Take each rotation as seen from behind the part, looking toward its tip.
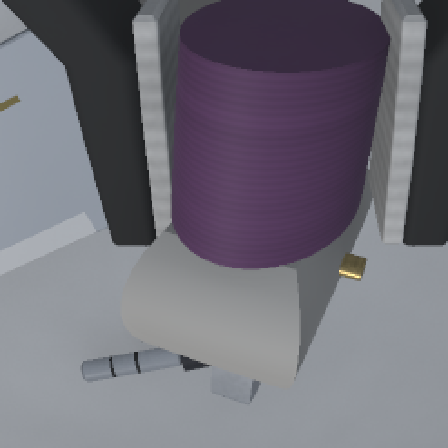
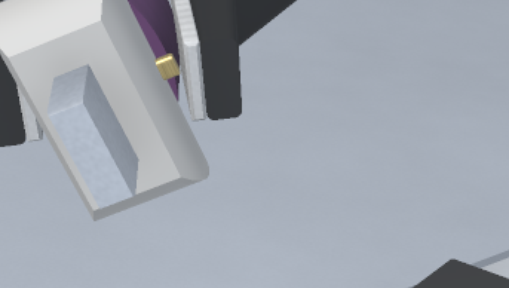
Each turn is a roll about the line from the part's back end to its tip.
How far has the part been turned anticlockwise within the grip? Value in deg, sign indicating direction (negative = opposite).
-18
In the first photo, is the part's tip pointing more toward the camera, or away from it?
away
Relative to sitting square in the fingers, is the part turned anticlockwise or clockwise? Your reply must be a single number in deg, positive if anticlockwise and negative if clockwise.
-18
